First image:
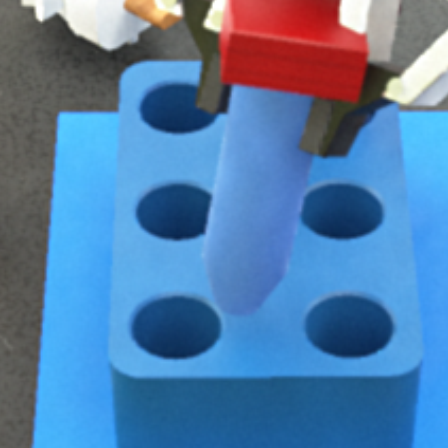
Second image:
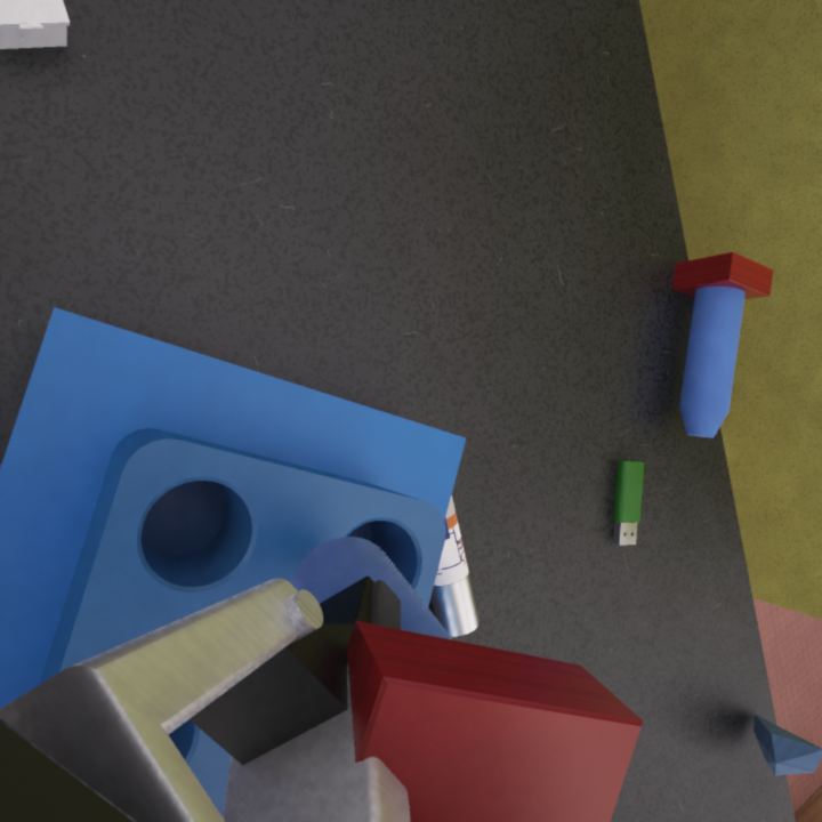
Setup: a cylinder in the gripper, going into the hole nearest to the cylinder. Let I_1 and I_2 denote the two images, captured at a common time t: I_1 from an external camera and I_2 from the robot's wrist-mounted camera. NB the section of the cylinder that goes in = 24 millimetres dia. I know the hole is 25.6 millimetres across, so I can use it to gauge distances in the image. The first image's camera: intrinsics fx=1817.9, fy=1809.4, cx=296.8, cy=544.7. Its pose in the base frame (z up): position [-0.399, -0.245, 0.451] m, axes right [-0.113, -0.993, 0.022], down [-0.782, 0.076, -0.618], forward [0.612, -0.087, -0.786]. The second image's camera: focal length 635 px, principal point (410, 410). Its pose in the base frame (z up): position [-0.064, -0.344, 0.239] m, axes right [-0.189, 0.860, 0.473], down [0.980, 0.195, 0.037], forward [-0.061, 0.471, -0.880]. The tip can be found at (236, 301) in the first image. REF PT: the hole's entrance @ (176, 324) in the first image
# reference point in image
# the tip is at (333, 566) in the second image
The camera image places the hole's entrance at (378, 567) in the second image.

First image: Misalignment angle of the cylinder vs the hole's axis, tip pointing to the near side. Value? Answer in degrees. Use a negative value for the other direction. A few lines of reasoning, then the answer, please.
If it were straight, the cylinder would be seen about 46° from end-on
It's seen about 54° from end-on
Its tail end leans 54 - 46 = 8° to the far side, so its tip points to the near side
Answer: +8
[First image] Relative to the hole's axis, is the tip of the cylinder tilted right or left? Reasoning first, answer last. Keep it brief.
Tip at (236, 301)
50 mm back along its center line: (267, 150)
If it were straight, that would be at (235, 162)
The difference has a component of 32.6 px right
At about 3.84 px/mm, that's 32.6 / 3.84 = 8.5 mm
Its tail end leans asin(8.5 / 50) = 10° that way, so its tip points left
Answer: Left
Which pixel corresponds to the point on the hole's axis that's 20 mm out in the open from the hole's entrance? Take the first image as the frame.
(174, 273)
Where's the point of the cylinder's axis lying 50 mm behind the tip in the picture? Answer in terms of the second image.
(383, 663)
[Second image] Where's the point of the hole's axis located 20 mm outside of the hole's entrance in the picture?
(413, 588)
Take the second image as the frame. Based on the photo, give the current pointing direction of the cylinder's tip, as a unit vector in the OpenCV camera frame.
[-0.29, -0.11, 0.95]
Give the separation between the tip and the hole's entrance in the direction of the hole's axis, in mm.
8.7 mm
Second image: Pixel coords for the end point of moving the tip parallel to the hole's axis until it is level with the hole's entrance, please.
(321, 558)
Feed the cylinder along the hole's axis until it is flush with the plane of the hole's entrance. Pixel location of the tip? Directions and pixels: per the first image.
(236, 323)
